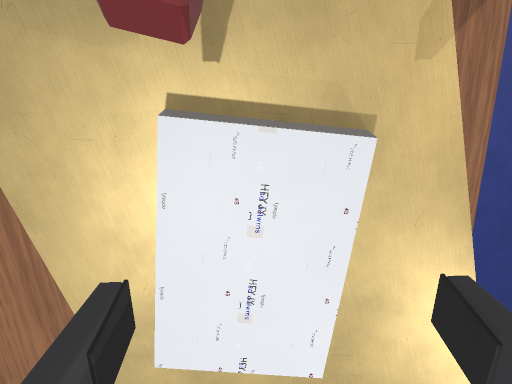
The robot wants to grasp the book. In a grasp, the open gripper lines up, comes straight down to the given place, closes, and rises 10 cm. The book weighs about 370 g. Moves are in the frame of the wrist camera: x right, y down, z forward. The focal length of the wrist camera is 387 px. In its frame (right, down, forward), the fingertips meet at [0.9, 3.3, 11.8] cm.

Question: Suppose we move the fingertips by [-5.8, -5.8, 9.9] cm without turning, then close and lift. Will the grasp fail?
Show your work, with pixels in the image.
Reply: Open fingertips: [86, 148] and [250, 146]
Their height above the table: 2.3 cm
Way in: clear.
Between the pads: nothing. They close 0.3 cm short of it.
Answer: Yes.

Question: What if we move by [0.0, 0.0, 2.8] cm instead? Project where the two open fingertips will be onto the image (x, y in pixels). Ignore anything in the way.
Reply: [156, 282] and [400, 277]

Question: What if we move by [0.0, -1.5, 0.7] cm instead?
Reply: [139, 250] and [424, 245]

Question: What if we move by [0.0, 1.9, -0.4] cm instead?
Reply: [128, 372] and [440, 365]

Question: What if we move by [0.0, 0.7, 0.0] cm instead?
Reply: [132, 326] and [434, 319]

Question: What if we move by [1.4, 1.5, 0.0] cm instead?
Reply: [179, 354] and [481, 348]

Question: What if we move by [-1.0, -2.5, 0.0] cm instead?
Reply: [97, 221] and [400, 216]

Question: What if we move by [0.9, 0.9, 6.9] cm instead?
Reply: [197, 280] and [387, 276]
